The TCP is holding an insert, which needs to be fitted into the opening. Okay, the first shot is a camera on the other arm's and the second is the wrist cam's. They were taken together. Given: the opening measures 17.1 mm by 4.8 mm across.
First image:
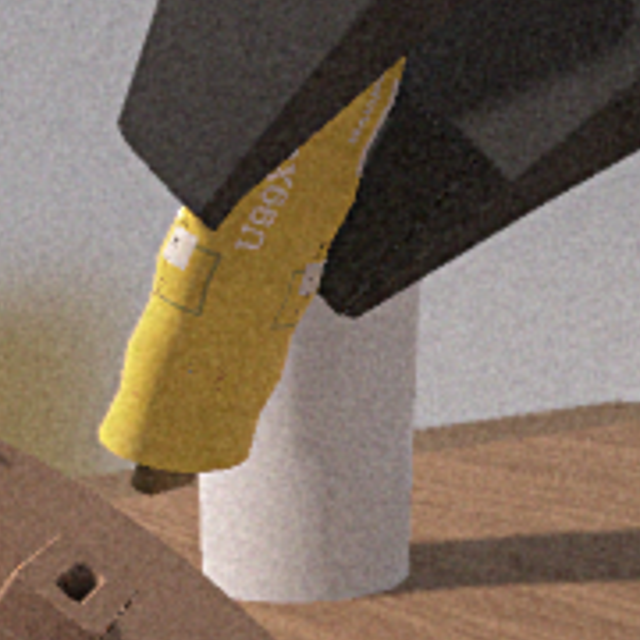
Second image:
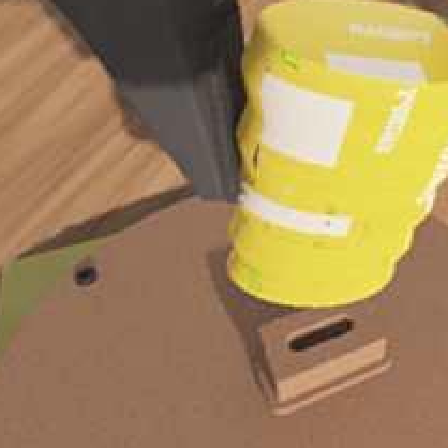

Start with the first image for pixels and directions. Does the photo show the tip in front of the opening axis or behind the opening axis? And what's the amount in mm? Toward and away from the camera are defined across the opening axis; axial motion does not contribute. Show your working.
The first image: tip at x=161, y=483, opening at x=80, y=581
The second image: tip at x=308, y=279, opening at x=321, y=332
Let g be the gap along the axis, d the offset away from the first image's camera, and s the offset to the right in the first image
s ≈ 1.4 mm
In the first image it looks 19.5 mm out along the axis: 0.94 g + 0.34 d = 19.5
In the second image it looks -2.9 mm across the axis (right is positive): -0.9 d - 0.43 s = -2.9
Solving: g = 19.8 mm, d = 2.6 mm
Answer: Behind, 2.6 mm

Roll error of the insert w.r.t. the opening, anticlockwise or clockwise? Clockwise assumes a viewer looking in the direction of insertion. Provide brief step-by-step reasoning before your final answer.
Across its tip, its midline runs from x=151, y=477 to x=172, y=489
Matched to the opening, that would run from x=149, y=478 to x=174, y=489
So it's rolled about 16° clockwise
Answer: Clockwise

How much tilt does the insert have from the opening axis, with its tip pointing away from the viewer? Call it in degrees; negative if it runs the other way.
4

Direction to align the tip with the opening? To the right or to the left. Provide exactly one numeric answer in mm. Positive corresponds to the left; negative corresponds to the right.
1.4

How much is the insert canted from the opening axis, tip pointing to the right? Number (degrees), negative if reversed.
15

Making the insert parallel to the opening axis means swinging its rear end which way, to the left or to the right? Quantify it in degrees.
Right, 15°

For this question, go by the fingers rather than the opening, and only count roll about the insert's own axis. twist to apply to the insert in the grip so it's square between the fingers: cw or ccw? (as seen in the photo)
cw

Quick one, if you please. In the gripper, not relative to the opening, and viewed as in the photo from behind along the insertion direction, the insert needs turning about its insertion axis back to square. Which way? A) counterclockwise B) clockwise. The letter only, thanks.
B
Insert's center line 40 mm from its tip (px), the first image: x=260, y=219
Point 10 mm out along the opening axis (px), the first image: x=115, y=532
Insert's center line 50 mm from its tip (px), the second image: x=360, y=120
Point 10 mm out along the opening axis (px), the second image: x=321, y=307
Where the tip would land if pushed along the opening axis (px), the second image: x=309, y=332
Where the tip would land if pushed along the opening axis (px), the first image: x=91, y=582
